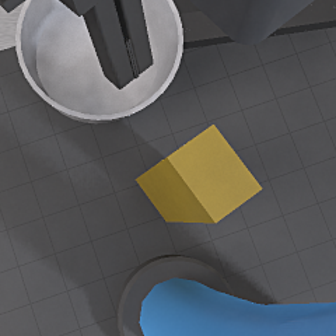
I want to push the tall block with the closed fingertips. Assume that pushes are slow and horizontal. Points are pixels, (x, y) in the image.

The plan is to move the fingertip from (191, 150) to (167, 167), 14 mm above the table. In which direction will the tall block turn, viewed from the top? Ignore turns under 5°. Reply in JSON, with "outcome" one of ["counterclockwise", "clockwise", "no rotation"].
{"outcome": "counterclockwise"}
